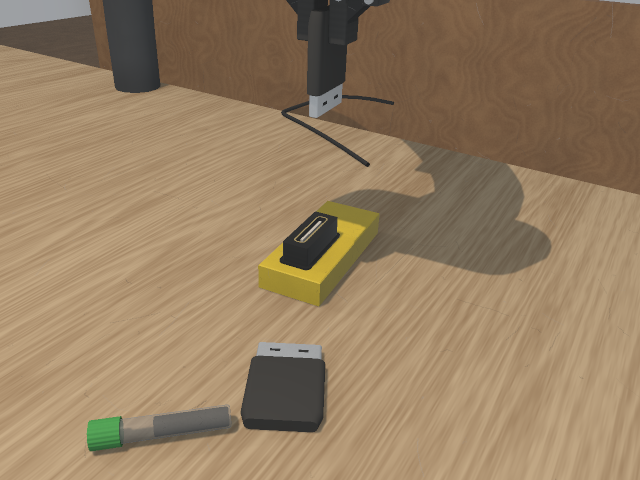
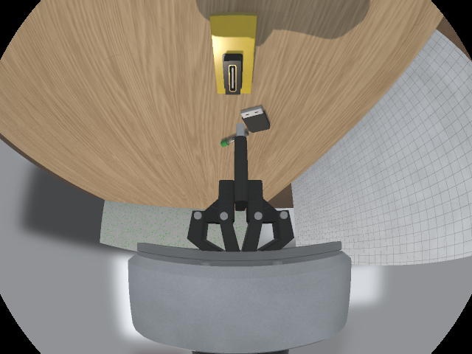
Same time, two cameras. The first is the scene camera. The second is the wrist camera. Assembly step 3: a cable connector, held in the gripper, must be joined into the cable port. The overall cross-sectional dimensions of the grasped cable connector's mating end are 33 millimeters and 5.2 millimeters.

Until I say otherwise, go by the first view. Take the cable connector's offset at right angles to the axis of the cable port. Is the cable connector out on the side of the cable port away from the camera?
No
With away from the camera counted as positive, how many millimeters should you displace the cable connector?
2.4 mm
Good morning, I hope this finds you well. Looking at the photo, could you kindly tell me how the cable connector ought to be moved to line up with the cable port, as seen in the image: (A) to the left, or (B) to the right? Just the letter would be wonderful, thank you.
A
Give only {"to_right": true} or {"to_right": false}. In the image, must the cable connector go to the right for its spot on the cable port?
{"to_right": false}
